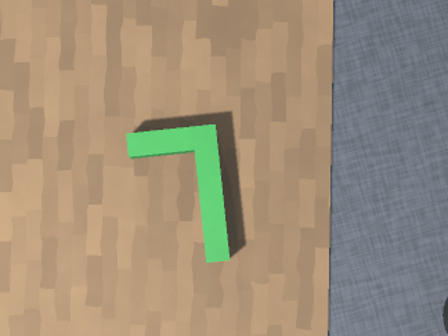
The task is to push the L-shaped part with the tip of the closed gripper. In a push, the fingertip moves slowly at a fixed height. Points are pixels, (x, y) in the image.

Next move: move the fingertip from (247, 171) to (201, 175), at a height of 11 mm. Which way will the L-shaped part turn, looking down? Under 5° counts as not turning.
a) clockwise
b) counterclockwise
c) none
c
